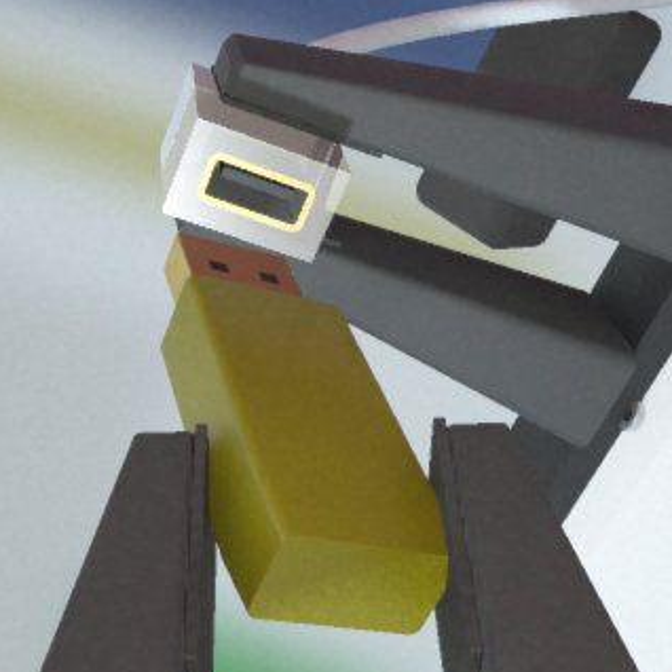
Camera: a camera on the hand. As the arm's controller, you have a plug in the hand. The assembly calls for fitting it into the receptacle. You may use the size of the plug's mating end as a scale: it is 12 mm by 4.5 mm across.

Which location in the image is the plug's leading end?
(224, 262)
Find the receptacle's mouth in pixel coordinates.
(256, 193)
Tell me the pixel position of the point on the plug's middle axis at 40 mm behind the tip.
(328, 522)
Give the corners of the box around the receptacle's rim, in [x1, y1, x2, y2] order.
[202, 158, 309, 226]
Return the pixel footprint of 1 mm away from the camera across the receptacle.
7.7
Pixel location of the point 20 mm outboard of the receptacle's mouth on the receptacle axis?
(269, 260)
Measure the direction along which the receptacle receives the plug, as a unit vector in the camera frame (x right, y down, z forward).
[-0.08, -0.54, 0.83]
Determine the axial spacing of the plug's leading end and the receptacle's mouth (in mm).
29.7 mm
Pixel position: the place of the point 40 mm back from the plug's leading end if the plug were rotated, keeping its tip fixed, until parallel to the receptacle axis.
(251, 487)
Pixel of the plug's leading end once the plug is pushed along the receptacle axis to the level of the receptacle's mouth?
(212, 161)
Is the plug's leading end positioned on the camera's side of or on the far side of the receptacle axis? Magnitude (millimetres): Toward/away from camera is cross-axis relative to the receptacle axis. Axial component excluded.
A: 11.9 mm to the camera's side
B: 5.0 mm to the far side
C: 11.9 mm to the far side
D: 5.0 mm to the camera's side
D
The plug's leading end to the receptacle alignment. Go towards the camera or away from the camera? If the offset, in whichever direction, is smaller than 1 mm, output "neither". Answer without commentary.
away
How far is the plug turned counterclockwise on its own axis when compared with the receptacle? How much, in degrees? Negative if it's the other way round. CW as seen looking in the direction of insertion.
1
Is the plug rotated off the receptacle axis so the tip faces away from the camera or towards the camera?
towards
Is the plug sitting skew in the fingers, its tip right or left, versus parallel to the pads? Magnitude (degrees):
left, 13°
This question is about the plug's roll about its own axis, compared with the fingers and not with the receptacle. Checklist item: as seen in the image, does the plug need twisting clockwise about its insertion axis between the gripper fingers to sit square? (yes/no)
No
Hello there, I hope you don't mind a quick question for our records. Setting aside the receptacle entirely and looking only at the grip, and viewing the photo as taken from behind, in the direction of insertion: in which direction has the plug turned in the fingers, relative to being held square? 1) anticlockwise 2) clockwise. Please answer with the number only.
2
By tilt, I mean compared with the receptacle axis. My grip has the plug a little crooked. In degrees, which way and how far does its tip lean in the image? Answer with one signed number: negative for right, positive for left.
8°
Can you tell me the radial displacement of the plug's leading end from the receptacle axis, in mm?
6.9 mm
